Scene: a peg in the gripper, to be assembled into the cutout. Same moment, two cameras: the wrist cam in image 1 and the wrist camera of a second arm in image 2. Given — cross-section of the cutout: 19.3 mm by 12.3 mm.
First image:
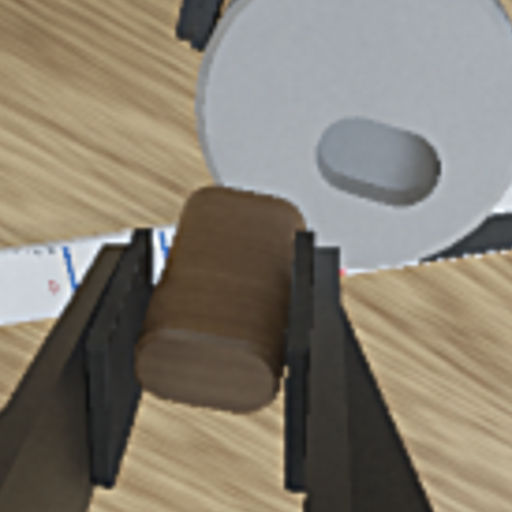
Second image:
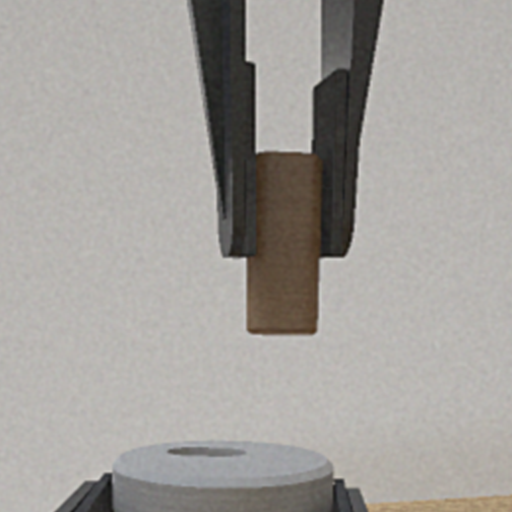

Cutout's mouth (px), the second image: (206, 451)
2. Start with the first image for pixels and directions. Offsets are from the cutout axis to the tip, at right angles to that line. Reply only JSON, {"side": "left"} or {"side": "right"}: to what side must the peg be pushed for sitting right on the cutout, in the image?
{"side": "right"}
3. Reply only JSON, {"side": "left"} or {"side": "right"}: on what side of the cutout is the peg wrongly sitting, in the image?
{"side": "left"}
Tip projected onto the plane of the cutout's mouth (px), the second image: (278, 450)
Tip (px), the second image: (282, 334)
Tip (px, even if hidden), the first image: (244, 220)
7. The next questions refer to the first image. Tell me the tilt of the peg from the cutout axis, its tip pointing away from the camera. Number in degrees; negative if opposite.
-6
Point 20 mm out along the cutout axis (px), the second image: (206, 365)
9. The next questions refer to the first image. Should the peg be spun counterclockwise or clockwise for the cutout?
Clockwise
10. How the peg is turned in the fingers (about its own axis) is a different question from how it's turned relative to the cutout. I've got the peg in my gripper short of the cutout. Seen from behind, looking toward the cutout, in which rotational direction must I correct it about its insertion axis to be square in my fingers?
Counter-clockwise
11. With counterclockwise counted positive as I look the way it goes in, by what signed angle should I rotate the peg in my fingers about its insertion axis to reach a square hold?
9°
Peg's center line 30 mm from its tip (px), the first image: (215, 336)
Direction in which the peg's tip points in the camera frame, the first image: [0.09, -0.49, 0.86]
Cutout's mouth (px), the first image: (378, 162)
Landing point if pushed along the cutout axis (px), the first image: (261, 157)
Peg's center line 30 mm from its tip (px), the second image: (284, 197)
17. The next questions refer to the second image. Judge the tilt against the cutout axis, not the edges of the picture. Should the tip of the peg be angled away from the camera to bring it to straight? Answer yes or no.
yes
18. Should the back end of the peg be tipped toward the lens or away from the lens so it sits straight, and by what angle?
Toward the lens, 6°
